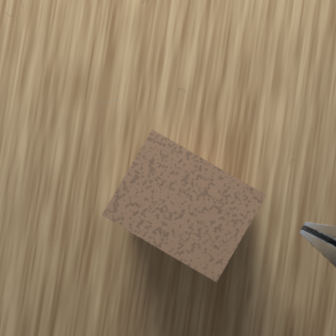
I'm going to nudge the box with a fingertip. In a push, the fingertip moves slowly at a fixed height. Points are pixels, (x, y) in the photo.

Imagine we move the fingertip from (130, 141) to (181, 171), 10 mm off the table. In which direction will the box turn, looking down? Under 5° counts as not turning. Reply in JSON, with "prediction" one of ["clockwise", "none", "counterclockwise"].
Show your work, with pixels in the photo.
In the photo, it goes mostly right.
The center of mass is at (186, 200).
The push's line passes above the center of mass.
Pushing right, above the center of mass, turns it clockwise.
Answer: {"prediction": "clockwise"}
